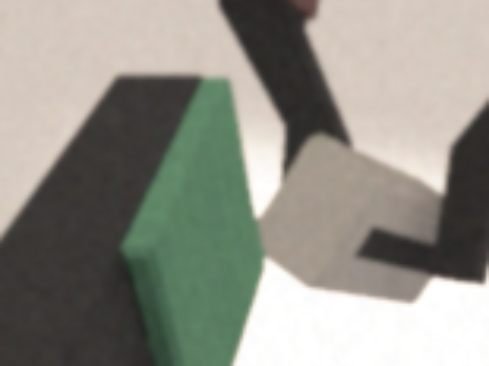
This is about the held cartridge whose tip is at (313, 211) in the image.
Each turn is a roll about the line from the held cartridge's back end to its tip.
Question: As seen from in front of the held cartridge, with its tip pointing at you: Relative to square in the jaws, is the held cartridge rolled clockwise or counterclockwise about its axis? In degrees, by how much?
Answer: 26° clockwise
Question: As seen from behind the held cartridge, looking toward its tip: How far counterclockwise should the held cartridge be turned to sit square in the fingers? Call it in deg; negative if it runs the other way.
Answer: -26
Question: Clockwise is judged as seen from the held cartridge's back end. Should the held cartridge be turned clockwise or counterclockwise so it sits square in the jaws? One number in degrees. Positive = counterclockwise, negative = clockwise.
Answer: -26
